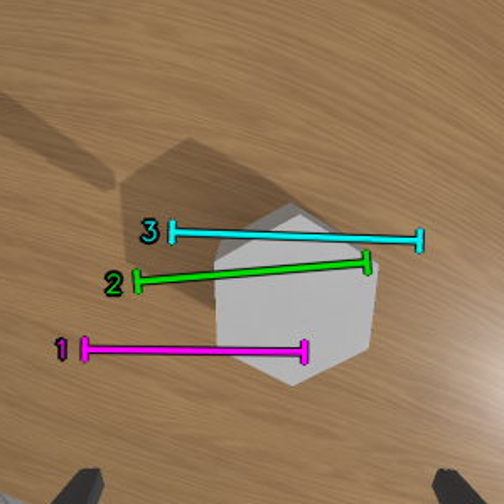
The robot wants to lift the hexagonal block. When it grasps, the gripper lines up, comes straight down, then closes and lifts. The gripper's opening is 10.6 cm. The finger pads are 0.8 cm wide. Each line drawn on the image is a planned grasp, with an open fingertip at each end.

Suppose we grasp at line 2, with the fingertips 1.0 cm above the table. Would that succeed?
Yes.
